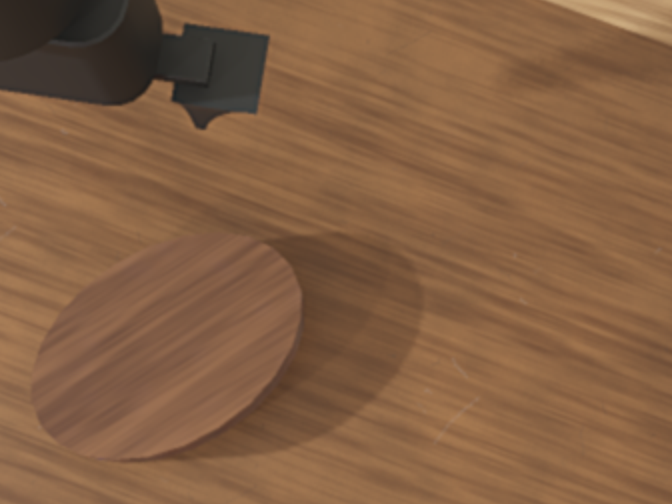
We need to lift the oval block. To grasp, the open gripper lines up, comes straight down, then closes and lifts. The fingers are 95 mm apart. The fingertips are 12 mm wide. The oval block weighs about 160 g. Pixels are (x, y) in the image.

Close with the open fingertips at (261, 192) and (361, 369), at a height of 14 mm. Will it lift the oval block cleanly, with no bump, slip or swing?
No
